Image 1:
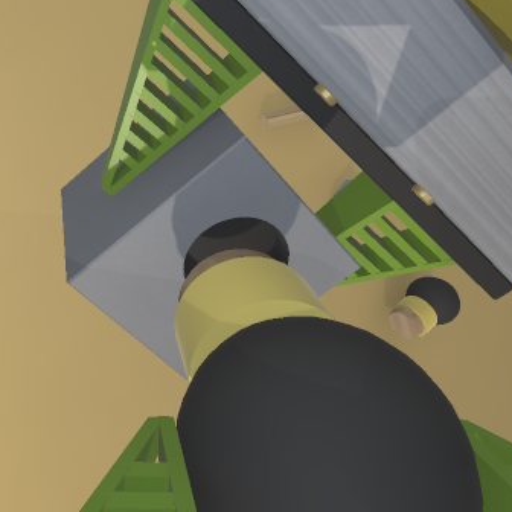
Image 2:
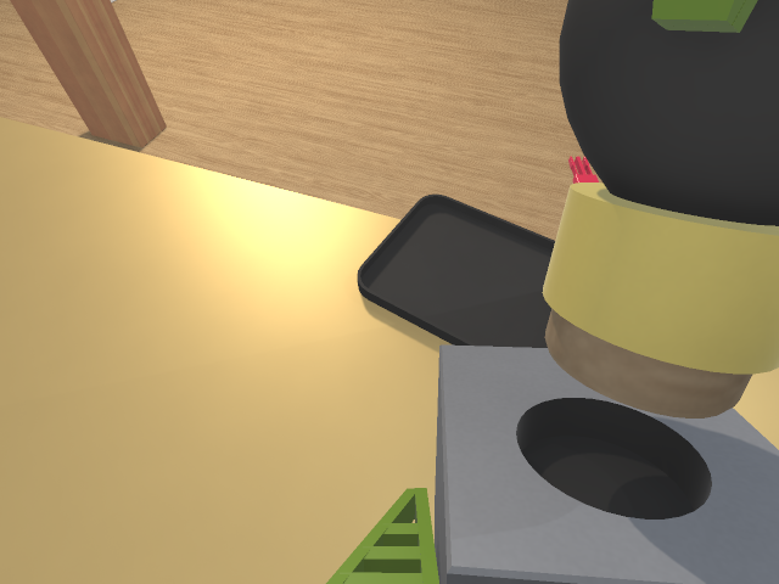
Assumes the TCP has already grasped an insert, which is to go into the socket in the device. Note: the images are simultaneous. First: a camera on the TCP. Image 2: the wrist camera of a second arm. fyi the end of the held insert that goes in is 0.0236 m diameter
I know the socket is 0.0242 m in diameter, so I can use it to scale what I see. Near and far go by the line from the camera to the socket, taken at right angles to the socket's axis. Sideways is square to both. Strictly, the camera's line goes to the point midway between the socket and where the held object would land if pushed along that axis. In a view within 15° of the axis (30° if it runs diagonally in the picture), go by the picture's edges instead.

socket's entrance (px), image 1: (236, 263)
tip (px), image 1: (234, 298)
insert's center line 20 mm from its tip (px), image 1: (266, 363)
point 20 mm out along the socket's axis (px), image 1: (270, 325)
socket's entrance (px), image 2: (606, 447)
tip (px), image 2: (631, 364)
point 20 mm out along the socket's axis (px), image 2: (632, 315)
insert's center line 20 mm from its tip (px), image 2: (686, 220)
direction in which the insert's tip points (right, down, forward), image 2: [-0.11, 0.91, 0.39]
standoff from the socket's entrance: 11.4 mm
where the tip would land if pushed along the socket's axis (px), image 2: (617, 433)
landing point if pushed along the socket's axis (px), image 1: (218, 265)

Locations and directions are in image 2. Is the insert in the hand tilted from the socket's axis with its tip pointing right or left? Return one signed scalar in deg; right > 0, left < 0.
-7

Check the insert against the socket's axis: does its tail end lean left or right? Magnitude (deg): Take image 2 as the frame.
7° right

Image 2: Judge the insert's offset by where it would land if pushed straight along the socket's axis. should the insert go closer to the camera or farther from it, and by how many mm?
closer to the camera, 4.1 mm

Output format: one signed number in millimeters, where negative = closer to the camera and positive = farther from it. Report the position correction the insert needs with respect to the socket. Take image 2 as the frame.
-4.1
